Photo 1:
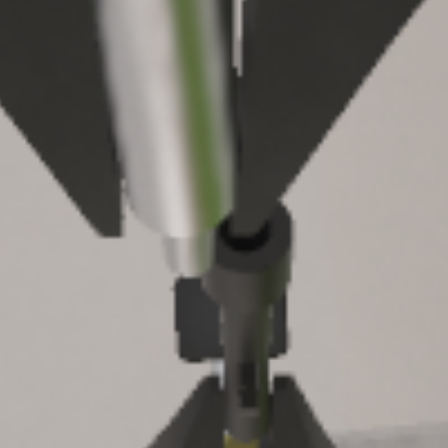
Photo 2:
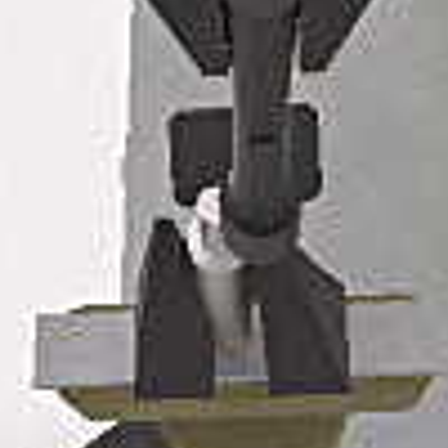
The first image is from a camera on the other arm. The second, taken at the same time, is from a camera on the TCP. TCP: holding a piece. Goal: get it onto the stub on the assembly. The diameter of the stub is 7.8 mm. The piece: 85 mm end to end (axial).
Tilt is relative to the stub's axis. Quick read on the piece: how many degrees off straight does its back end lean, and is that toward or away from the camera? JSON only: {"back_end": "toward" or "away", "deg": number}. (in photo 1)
{"back_end": "toward", "deg": 4.3}

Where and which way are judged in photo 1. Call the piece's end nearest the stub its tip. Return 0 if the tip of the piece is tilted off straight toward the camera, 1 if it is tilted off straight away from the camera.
1

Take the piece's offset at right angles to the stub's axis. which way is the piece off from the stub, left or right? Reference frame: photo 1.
right

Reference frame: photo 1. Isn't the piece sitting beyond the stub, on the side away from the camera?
Yes

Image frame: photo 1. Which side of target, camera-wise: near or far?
Far.
